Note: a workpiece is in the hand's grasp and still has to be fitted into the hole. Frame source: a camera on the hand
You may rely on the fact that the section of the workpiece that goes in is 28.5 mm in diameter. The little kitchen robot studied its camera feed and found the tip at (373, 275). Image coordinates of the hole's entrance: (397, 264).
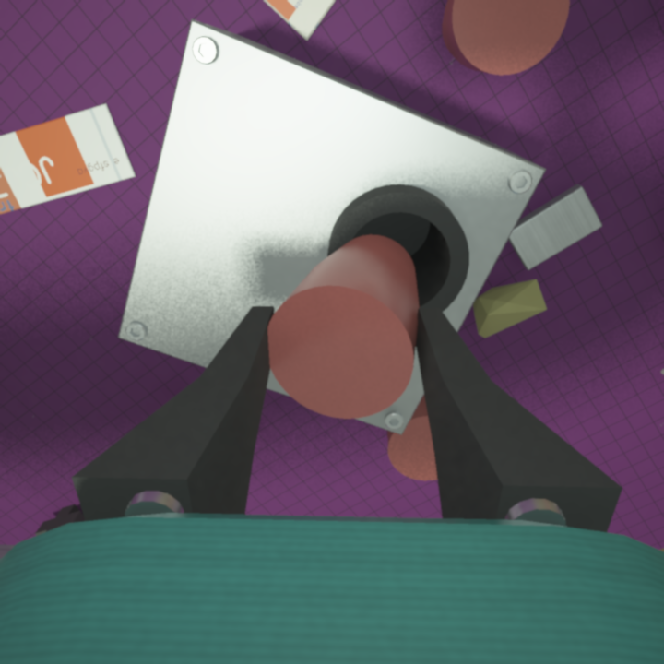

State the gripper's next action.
Swing the workpiece's tail end 11° right, pivoting on its tip. Shift the workpiece 7 mm right and 1 mm to the near side. Then guide it straight in.

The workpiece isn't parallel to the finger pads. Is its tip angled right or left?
Right
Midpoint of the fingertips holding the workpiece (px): (345, 323)
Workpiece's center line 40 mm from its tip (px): (342, 344)
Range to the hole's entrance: 15.1 cm
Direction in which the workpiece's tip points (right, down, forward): [0.23, -0.45, 0.87]
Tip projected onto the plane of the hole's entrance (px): (373, 271)
